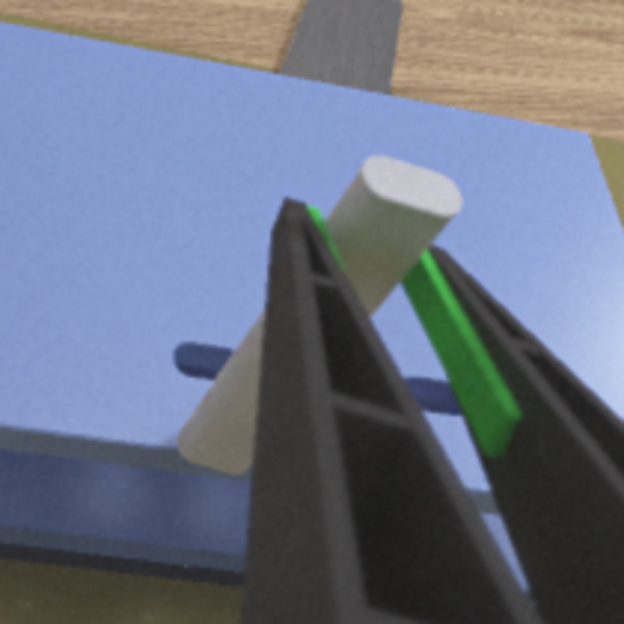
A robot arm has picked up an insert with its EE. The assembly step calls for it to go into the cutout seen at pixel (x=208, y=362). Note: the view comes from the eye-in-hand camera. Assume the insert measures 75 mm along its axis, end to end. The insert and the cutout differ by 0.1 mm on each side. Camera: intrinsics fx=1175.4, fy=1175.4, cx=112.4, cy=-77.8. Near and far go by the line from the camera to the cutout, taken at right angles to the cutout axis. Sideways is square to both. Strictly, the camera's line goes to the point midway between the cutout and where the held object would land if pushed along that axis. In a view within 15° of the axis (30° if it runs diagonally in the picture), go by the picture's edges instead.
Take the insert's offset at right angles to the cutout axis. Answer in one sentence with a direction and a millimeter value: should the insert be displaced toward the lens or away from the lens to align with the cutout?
It should be displaced 13.4 mm away from the lens.
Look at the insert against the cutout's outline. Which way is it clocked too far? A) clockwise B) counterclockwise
A
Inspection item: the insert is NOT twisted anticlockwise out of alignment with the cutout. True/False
True
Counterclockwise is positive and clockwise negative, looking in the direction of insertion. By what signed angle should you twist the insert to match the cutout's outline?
+9°
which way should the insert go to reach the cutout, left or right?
left
